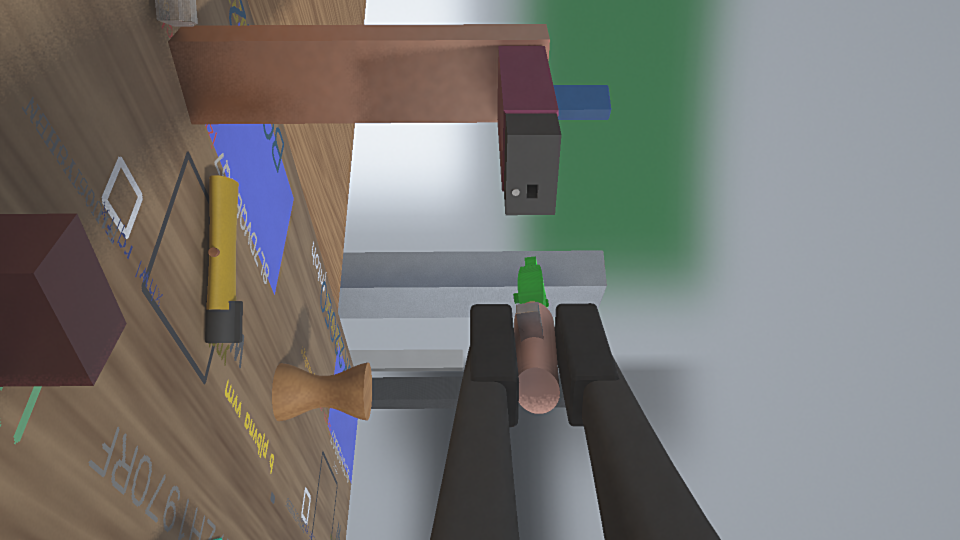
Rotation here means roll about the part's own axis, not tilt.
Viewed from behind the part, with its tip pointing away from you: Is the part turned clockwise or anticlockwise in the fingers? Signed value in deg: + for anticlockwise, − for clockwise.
10

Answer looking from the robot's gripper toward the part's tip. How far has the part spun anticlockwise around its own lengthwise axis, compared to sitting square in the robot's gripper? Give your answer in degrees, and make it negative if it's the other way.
10

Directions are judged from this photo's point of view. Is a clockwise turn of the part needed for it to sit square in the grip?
yes
